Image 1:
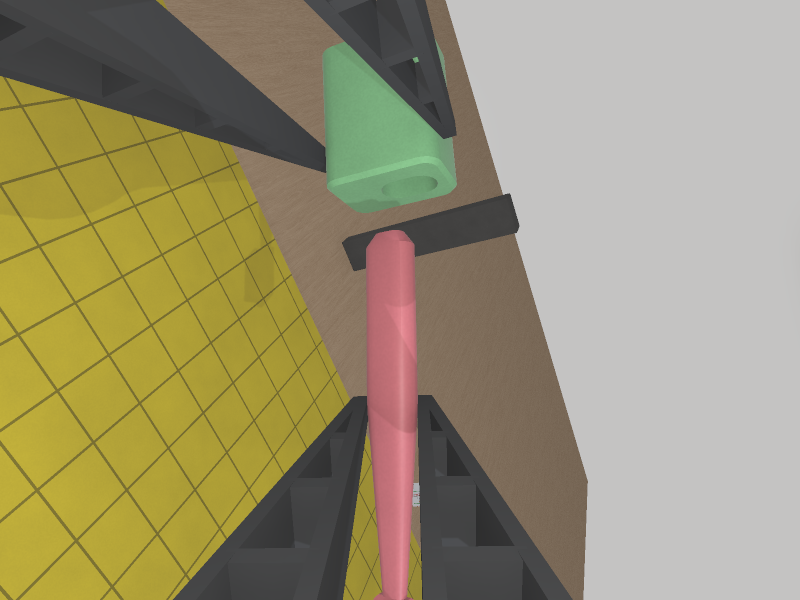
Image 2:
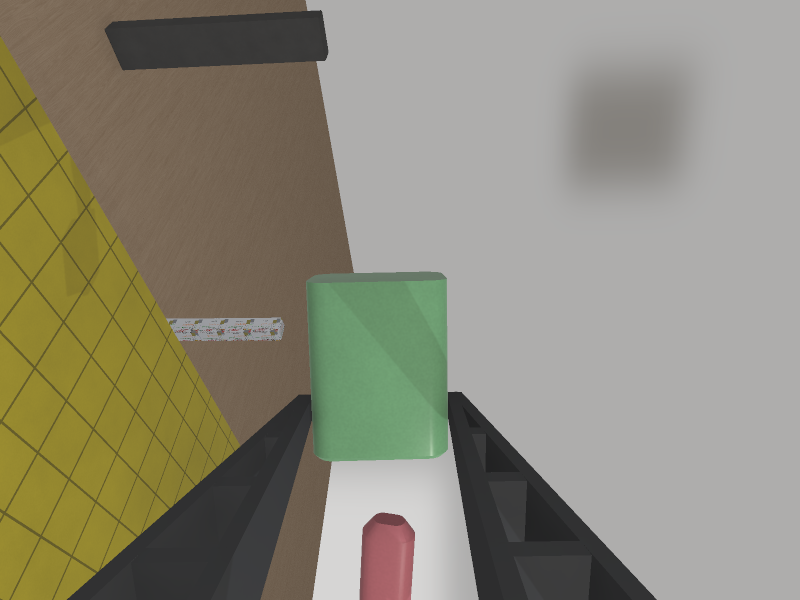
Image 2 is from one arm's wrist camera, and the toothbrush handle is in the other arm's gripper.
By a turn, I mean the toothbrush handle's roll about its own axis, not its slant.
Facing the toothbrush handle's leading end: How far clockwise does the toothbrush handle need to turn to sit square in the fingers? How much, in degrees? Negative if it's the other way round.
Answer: -31.3
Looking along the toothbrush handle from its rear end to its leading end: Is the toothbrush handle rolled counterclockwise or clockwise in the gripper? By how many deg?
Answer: Counterclockwise, 31.3°
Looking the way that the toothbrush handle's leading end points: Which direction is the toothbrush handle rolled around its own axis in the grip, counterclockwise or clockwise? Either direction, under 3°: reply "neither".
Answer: Counterclockwise
